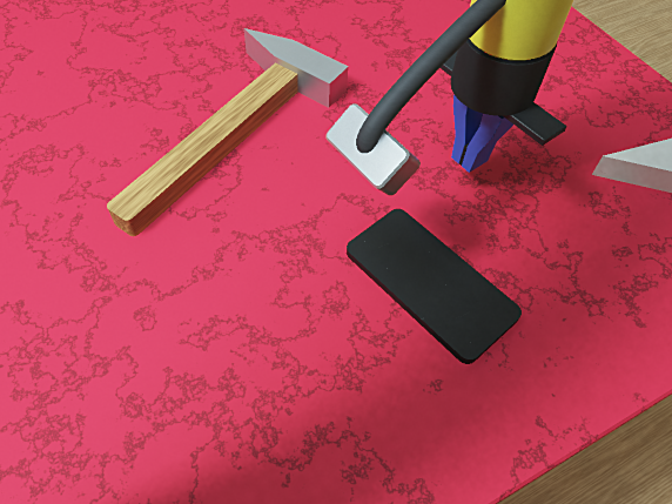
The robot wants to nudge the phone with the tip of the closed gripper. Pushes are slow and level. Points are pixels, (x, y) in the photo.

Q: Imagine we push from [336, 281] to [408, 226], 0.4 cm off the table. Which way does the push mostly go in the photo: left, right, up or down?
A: right

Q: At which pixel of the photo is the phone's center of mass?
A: [430, 280]

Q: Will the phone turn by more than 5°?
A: Yes
